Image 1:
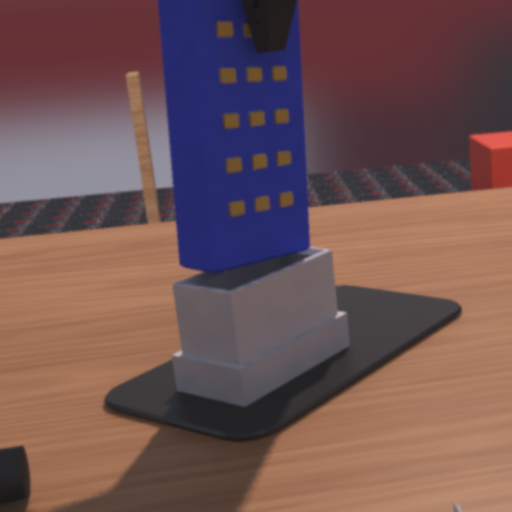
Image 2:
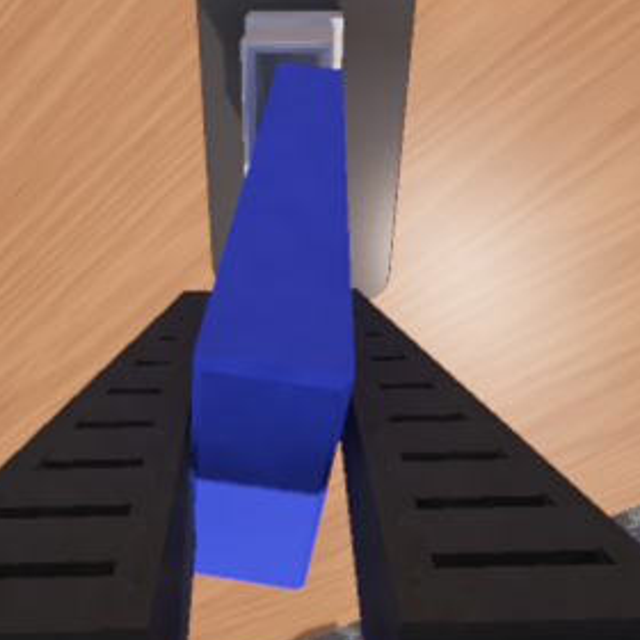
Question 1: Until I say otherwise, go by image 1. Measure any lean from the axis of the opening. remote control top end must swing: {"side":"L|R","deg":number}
{"side":"L","deg":3}

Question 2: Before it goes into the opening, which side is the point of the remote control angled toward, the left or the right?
It's angled toward the left.

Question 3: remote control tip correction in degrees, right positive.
3

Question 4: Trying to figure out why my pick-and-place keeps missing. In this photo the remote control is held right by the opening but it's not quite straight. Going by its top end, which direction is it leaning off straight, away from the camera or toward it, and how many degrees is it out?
Away from the camera, 3°

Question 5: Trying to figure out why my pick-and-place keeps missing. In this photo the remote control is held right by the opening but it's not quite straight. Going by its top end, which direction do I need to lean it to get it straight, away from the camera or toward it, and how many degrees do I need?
Toward the camera, 3°

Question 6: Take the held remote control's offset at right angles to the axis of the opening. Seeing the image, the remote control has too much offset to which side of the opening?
The left

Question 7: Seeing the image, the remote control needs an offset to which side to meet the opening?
The right

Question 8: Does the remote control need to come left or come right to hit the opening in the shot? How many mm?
Right, 2.1 mm

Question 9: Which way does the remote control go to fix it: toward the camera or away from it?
Toward the camera, 3.0 mm.

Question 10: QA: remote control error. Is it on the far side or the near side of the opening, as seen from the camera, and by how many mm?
Far side, 3.0 mm

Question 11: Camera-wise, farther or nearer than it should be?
Farther
